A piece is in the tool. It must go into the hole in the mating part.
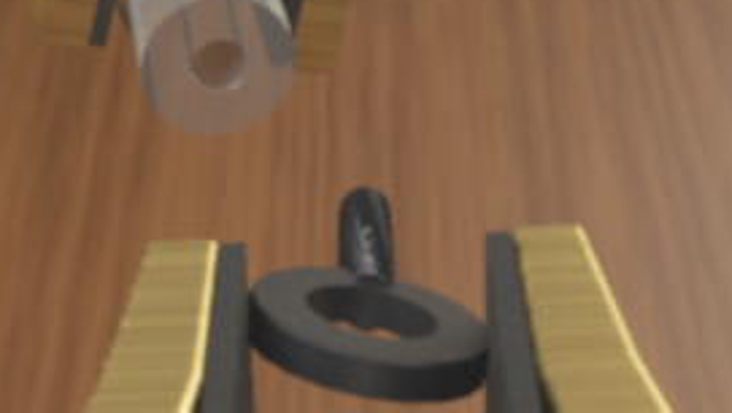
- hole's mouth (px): (219, 65)
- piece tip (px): (364, 211)
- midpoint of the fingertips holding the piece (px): (368, 327)
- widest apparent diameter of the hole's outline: 55 px
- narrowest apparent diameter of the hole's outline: 48 px
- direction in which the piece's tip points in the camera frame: [-0.04, -0.04, 1.00]
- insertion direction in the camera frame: [-0.22, -0.31, 0.92]
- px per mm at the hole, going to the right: 9.4
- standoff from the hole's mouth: 28.6 mm
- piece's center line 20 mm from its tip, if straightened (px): (409, 341)
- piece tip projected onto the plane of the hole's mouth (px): (314, 67)
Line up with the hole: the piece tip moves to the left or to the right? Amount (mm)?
9.7 mm left
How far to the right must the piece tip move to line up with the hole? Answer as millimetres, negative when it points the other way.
-9.7
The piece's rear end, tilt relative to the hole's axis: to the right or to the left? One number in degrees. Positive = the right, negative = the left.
-6
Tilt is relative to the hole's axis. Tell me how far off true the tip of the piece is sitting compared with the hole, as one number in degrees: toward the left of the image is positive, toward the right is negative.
-6°
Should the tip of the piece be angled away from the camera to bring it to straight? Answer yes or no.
no
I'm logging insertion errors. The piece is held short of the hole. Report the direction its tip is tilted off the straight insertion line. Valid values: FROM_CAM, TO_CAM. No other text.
FROM_CAM
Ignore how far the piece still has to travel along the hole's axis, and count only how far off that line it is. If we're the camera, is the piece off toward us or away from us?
away from us
